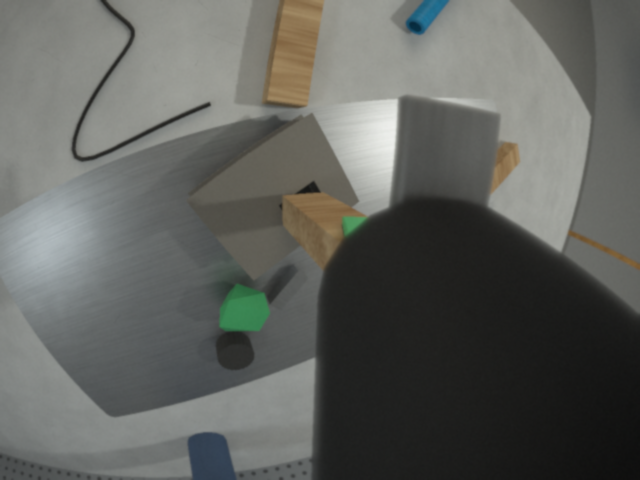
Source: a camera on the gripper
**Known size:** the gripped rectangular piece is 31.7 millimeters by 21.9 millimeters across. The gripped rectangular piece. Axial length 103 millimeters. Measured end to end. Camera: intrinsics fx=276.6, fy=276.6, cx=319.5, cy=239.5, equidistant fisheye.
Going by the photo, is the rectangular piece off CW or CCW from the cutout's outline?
It's off 32° CW.
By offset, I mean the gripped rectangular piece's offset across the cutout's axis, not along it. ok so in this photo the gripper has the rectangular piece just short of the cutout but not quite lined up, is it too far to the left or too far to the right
too far to the left
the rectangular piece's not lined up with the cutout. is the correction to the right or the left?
to the right
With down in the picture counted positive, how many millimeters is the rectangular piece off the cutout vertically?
2 mm
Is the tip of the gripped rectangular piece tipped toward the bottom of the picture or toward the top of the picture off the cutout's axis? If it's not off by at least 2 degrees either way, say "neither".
neither
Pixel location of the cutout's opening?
(303, 204)
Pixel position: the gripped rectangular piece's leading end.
(302, 208)
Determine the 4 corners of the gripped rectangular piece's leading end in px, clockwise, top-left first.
(283, 196), (321, 193), (321, 219), (283, 223)
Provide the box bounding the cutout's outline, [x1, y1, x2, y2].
[278, 180, 327, 228]
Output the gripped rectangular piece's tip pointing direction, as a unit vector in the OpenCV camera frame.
[-0.39, -0.36, 0.85]
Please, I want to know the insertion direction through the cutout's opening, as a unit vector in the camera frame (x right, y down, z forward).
[-0.39, -0.36, 0.85]
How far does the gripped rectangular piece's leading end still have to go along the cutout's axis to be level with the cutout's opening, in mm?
3 mm
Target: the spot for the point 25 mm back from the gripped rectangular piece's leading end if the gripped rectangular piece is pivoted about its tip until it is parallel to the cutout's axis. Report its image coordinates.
(315, 218)
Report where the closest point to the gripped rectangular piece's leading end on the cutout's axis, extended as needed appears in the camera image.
(305, 205)
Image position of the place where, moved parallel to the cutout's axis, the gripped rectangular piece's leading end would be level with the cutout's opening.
(301, 207)
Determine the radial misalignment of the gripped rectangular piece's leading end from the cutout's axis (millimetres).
3
